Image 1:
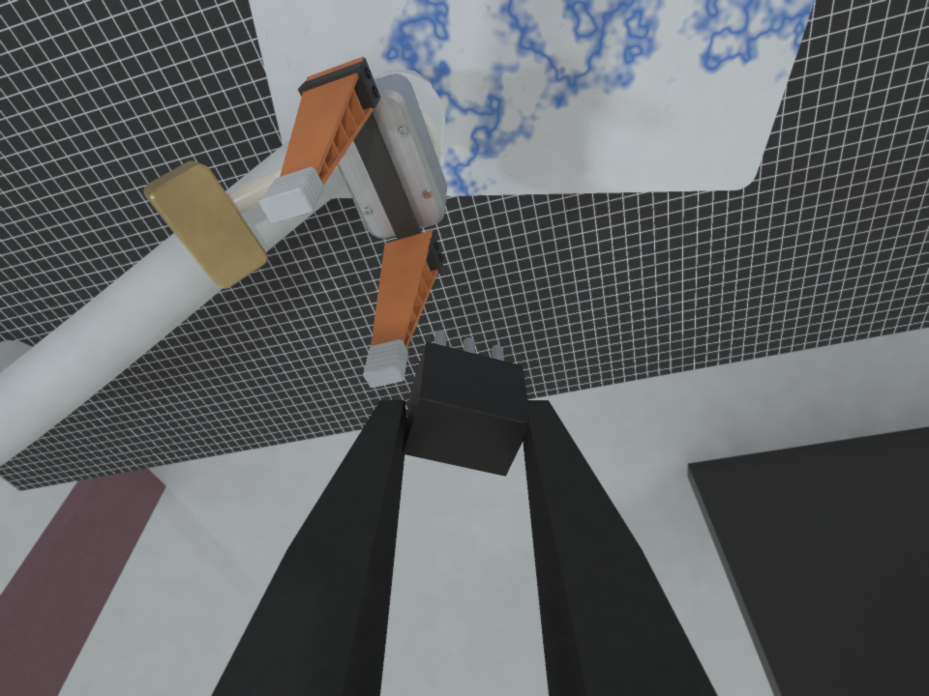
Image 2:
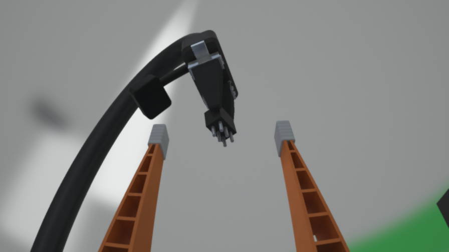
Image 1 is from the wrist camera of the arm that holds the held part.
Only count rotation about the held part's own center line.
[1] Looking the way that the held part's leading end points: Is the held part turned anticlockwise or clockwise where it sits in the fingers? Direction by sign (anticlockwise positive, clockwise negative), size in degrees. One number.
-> -16.8
